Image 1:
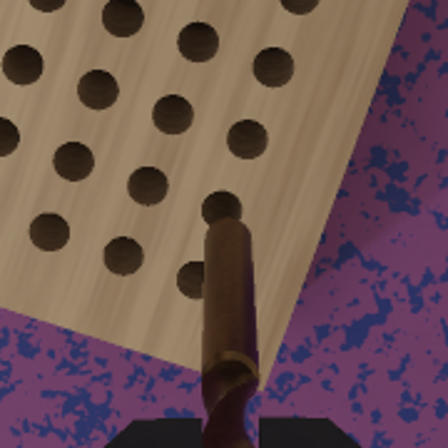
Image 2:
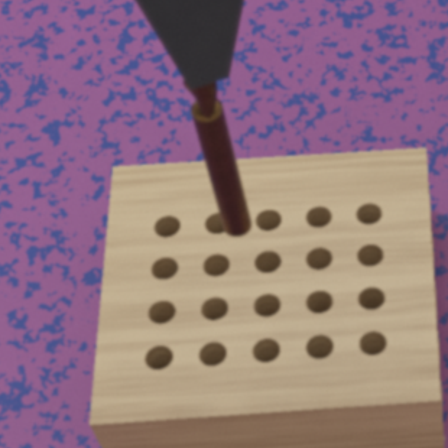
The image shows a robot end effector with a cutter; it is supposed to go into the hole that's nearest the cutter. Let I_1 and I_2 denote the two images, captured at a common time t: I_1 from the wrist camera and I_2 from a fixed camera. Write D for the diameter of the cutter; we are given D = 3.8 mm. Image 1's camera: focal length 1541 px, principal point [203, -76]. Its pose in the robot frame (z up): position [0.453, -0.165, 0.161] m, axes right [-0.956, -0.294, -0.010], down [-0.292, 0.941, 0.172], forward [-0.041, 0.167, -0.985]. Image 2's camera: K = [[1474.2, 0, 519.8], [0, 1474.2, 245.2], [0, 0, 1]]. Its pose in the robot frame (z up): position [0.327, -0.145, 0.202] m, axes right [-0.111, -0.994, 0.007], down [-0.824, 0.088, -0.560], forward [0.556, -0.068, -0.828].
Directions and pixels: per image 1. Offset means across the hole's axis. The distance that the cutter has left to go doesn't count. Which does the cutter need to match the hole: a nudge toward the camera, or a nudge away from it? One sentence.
It needs a nudge away from the camera.

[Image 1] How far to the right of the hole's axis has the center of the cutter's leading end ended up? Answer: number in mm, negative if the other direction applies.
-2

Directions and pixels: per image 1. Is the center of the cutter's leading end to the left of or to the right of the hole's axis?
Left

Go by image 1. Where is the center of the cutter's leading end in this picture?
[228, 239]

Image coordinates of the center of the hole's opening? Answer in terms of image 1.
[247, 139]

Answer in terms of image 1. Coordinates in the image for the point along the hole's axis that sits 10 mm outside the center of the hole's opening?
[249, 173]

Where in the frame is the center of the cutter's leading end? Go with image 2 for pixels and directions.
[238, 226]

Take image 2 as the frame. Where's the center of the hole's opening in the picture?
[266, 350]

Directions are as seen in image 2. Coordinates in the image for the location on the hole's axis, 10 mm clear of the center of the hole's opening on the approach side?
[256, 314]

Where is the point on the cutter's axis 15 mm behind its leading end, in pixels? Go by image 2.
[219, 156]

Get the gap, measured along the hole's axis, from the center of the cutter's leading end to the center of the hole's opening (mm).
28

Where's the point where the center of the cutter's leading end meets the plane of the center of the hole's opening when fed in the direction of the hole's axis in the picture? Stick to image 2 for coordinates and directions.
[267, 337]

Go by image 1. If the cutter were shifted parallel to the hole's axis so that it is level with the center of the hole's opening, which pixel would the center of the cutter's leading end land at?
[226, 131]
